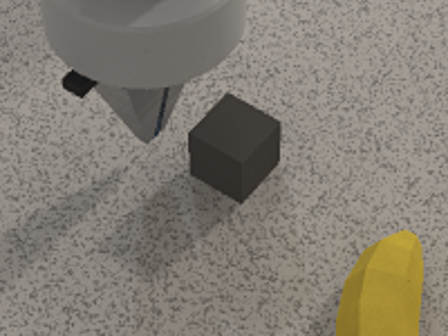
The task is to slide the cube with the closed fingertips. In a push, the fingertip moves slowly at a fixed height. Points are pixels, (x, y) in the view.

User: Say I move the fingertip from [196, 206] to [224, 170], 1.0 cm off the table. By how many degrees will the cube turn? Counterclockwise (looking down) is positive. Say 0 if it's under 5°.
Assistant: 0
